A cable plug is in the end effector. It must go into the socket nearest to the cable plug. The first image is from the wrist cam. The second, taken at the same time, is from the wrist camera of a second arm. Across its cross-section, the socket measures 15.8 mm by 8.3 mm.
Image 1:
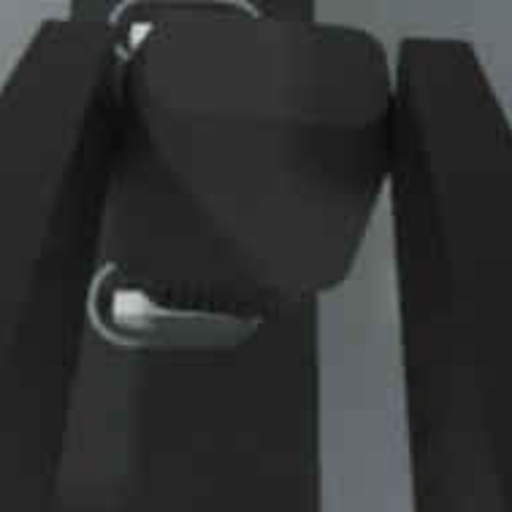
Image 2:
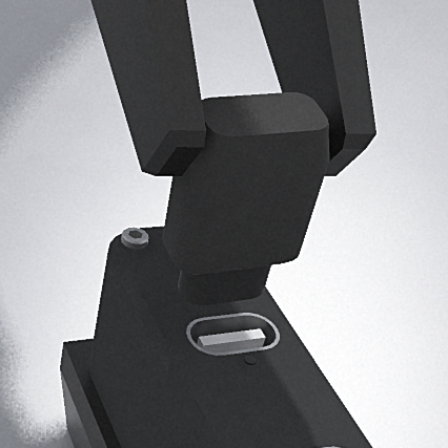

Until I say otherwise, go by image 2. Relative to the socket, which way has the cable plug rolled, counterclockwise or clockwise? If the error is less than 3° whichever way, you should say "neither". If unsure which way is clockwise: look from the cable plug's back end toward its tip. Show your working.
Across its tip, its midline runs from [179, 293] to [262, 281]
Matched to the socket, that would run from [179, 294] to [261, 280]
So it's rolled about 2° clockwise
Answer: neither

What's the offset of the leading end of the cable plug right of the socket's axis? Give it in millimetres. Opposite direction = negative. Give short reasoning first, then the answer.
Tip at [221, 287], socket at [233, 333]
Gap along the axis ≈ 9.5 mm
Pushed straight in, it lands at [209, 329]
Its miss has a component of 24.2 px left
Scale that way ≈ 5.77 px/mm
Offset = 24.2 / 5.77 = 4.2 mm
Answer: -4.2

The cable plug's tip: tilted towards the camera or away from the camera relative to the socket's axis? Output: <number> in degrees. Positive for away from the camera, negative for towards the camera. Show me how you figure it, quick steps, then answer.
If it were straight, the cable plug would be seen about 53° from end-on
It's seen about 47° from end-on
Its back end leans 53 - 47 = 6° towards the camera, so its tip points away from the camera
Answer: 6
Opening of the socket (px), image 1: [176, 301]
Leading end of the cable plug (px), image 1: [218, 279]
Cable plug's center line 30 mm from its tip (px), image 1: [261, 95]
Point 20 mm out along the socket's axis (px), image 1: [178, 209]
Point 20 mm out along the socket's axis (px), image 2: [261, 241]
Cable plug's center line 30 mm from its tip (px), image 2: [257, 136]
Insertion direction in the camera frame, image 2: [-0.19, 0.72, 0.66]
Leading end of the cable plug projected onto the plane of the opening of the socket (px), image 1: [215, 319]
